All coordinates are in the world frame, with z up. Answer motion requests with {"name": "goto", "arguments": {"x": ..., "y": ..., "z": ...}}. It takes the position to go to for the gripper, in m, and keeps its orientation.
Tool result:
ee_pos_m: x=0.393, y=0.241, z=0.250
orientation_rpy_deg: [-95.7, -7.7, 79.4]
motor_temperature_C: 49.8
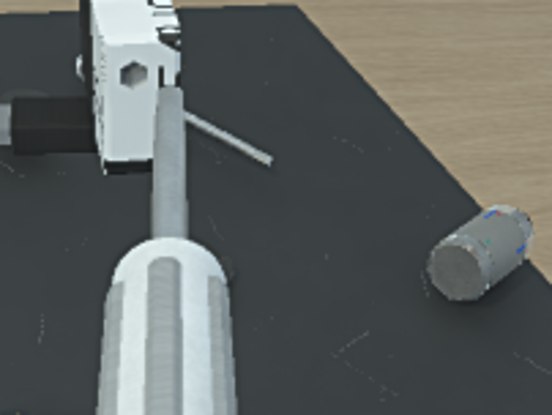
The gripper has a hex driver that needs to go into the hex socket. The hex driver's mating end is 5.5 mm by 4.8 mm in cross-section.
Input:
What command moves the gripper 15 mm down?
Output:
{"name": "goto", "arguments": {"x": 0.393, "y": 0.241, "z": 0.235}}
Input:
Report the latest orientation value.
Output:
[-95.7, -7.7, 79.4]
